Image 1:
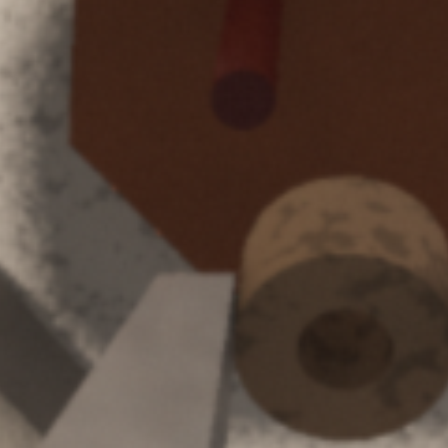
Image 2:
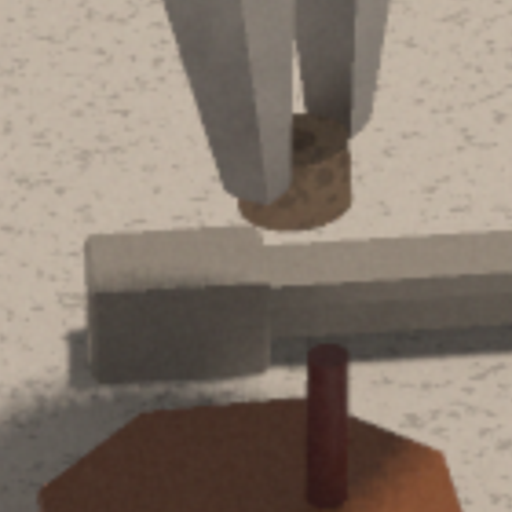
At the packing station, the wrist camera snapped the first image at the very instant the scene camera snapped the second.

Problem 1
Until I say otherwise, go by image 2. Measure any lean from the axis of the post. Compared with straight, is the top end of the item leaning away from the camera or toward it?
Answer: Away
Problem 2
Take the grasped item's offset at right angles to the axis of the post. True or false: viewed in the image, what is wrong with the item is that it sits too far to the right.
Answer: False
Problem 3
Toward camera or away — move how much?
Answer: 7.8 mm away from the camera.
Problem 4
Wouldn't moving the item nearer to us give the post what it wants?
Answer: No
